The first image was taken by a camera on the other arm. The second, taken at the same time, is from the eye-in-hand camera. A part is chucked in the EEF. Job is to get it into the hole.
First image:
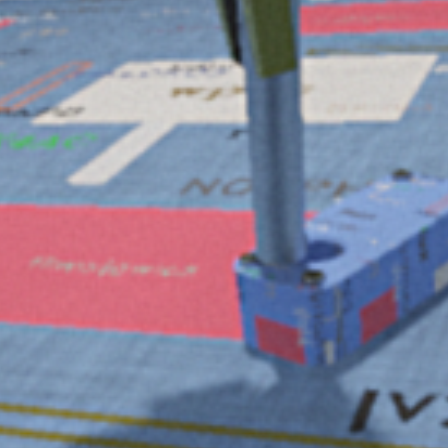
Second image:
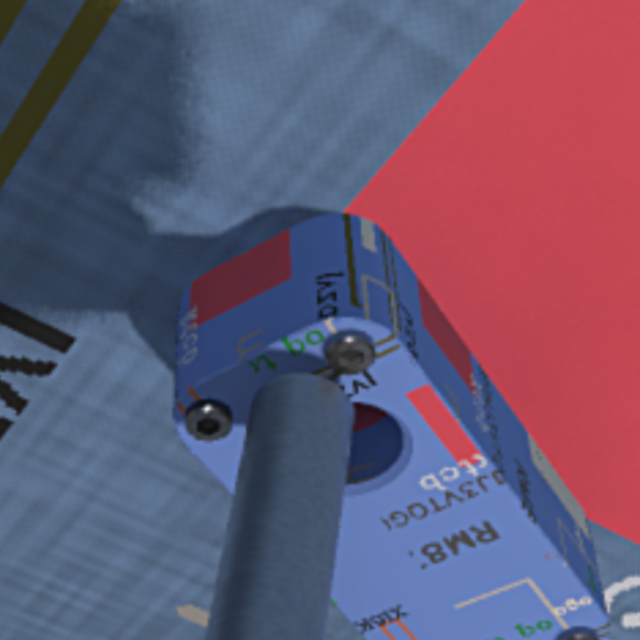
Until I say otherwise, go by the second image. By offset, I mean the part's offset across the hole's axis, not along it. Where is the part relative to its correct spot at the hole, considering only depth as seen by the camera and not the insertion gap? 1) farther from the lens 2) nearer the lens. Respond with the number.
2

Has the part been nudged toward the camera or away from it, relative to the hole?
Toward it

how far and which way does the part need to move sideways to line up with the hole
5.0 mm right

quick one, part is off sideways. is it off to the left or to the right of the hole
to the left

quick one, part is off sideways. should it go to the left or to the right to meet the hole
to the right

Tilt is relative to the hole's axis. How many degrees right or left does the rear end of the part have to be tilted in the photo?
8° right.
